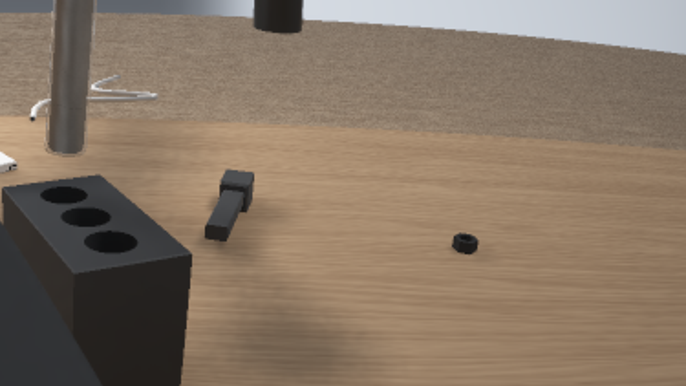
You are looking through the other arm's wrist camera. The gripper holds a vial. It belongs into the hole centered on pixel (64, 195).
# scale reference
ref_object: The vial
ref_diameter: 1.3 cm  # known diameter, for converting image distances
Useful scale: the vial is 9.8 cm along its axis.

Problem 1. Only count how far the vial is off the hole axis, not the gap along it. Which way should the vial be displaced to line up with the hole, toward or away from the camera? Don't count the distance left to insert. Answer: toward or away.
toward

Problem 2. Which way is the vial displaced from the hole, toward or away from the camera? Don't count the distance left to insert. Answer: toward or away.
away

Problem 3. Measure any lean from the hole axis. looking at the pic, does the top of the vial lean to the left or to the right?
right
